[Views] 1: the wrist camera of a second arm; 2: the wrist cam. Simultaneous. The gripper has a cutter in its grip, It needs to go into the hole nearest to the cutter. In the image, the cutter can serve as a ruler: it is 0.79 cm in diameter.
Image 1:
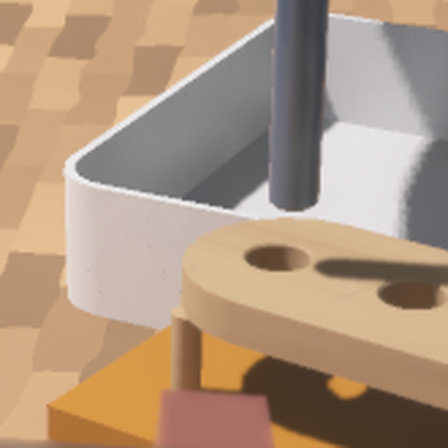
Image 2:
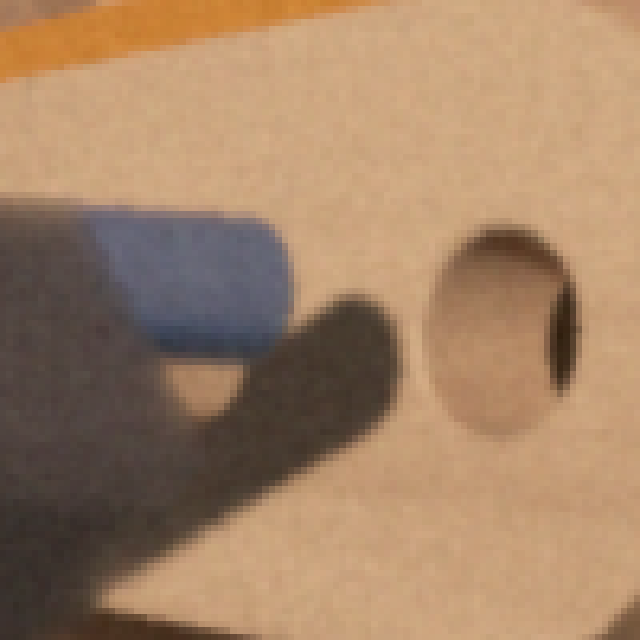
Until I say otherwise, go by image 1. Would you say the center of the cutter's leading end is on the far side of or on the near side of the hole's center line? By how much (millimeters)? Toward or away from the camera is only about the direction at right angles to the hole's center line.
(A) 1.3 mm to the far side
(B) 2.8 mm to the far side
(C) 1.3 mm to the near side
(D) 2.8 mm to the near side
D
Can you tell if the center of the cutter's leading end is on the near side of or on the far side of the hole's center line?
near side
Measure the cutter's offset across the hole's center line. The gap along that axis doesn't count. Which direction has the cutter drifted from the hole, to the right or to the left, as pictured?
It has drifted to the right.
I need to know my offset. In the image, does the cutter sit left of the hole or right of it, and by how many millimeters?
Right of it, 2.0 mm
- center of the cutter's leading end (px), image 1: [293, 203]
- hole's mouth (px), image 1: [278, 256]
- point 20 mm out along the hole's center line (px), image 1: [283, 136]
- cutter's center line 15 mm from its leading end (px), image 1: [297, 110]
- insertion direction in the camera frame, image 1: [0.00, 0.84, 0.55]
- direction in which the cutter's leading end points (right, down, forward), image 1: [0.00, 0.84, 0.55]
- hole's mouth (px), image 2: [491, 332]
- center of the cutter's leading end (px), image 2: [255, 292]
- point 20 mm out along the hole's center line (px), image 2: [106, 306]
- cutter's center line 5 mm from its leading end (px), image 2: [161, 285]
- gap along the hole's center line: 10.2 mm
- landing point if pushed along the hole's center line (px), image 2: [446, 305]
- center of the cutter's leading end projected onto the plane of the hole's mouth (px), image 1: [290, 264]
